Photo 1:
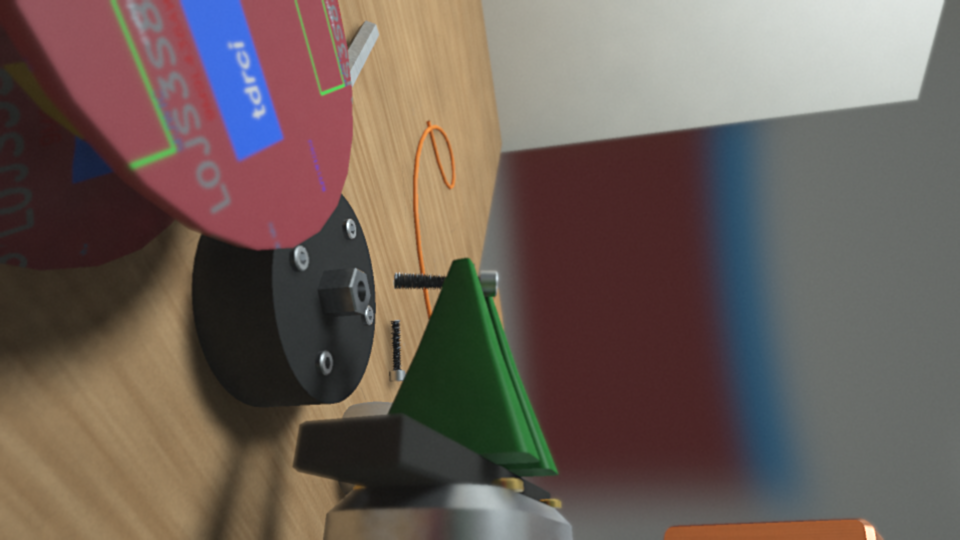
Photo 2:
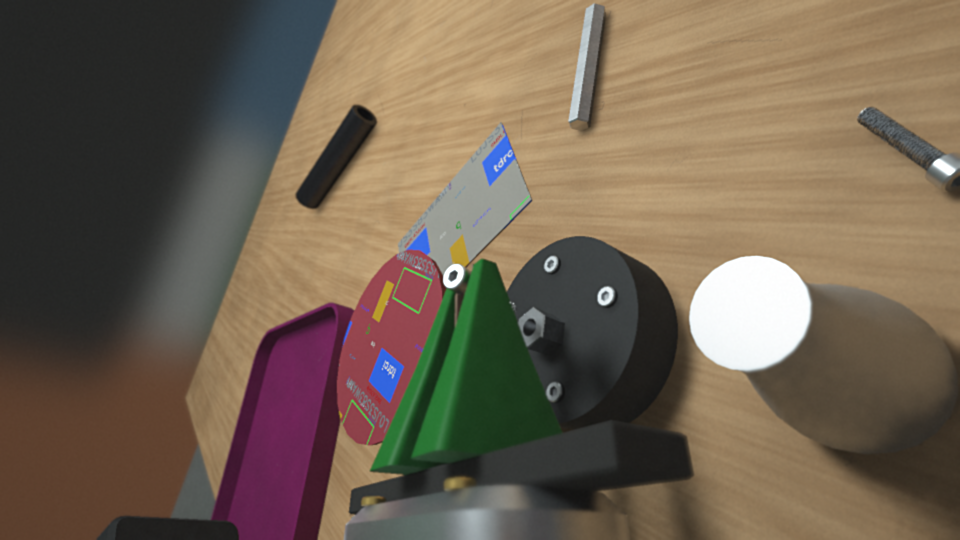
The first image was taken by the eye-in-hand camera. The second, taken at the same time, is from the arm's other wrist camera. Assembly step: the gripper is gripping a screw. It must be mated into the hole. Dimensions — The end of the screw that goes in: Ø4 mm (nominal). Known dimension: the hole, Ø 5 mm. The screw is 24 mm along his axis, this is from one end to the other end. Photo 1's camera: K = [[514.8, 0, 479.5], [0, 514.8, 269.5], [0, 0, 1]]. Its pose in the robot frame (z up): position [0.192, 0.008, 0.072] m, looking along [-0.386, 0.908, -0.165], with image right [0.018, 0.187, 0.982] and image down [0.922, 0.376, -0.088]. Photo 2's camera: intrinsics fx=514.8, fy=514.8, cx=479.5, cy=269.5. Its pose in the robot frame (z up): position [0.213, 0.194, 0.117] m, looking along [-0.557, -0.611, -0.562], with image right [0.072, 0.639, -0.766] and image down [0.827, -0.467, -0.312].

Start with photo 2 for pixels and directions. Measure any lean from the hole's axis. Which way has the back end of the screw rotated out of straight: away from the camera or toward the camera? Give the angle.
Toward the camera, 12°
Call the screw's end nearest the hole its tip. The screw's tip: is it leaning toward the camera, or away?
away
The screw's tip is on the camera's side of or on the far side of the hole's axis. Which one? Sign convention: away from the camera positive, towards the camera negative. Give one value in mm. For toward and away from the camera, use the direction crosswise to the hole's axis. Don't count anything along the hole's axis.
0.6
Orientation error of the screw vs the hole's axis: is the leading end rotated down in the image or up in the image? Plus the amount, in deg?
Down, 7 degrees
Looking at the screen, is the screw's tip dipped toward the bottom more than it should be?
Yes
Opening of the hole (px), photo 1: (361, 291)
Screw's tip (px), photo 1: (394, 280)
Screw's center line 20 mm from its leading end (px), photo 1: (481, 283)
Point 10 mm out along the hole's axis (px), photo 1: (403, 287)
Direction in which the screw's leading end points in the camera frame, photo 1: [-1.00, -0.03, -0.04]
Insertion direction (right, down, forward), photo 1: [-0.98, 0.09, 0.17]
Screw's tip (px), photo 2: (510, 310)
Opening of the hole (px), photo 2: (529, 327)
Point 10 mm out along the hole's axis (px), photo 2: (501, 317)
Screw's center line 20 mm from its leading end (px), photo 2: (462, 281)
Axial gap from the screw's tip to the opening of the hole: 7.5 mm
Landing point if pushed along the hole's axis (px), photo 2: (530, 318)
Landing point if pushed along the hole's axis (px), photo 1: (364, 283)
